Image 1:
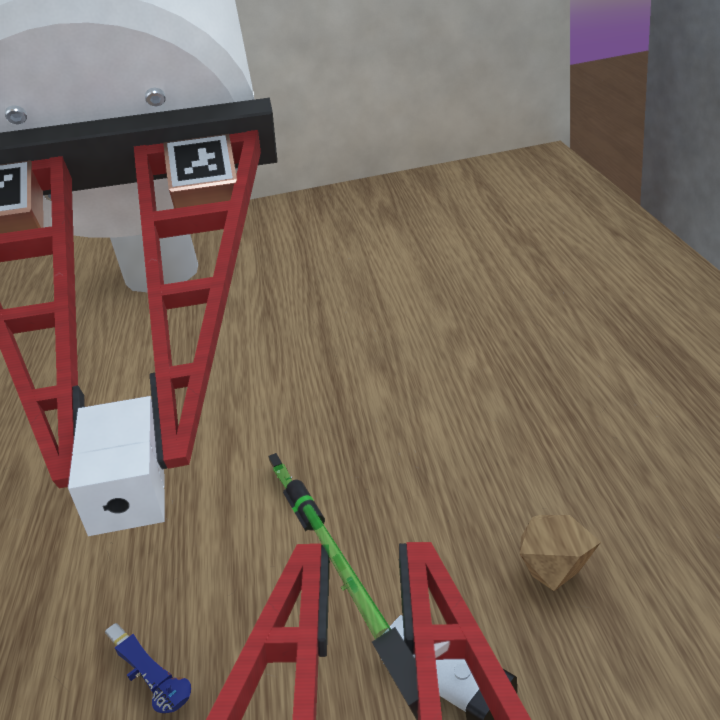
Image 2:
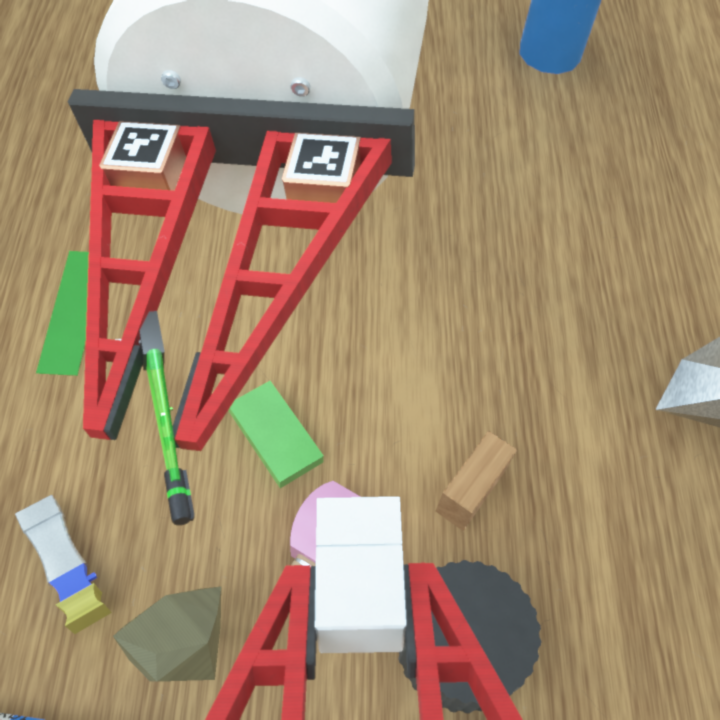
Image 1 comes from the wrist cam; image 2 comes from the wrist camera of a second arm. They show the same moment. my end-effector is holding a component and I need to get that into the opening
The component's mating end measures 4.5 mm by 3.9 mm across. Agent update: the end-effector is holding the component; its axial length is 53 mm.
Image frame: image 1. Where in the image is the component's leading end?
(293, 485)
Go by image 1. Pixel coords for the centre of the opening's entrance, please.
(117, 505)
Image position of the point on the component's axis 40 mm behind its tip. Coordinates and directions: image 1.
(386, 640)
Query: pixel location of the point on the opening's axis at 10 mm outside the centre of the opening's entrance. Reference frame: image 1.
(115, 545)
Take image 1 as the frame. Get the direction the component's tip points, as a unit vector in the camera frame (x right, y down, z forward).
[-0.45, -0.53, 0.72]
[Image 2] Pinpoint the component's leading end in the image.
(181, 521)
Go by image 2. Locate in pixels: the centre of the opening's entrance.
(358, 514)
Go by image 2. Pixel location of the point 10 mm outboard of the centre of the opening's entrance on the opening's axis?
(357, 467)
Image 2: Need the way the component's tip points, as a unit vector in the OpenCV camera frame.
[0.28, 0.77, -0.57]
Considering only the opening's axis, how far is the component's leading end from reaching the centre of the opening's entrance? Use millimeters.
0.6 mm
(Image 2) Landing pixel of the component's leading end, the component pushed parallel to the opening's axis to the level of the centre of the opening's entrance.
(181, 524)
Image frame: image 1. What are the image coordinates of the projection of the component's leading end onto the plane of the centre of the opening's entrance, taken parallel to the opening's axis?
(293, 483)
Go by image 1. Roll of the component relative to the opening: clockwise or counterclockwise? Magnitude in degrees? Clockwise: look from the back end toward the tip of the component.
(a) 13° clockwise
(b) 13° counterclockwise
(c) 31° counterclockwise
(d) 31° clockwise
b
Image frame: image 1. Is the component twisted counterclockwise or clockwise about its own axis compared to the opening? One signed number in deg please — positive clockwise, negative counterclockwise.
-13
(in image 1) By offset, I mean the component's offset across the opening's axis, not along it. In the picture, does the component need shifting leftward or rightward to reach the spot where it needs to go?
It needs shifting leftward.
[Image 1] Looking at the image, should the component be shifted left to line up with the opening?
Yes
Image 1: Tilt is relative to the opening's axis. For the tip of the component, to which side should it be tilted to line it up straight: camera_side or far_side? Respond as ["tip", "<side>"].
["tip", "camera_side"]
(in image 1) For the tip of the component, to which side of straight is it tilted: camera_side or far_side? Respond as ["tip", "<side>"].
["tip", "far_side"]
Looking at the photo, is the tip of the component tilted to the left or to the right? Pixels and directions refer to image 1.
To the left.
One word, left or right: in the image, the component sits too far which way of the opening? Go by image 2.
left
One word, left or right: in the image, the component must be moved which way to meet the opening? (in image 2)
right
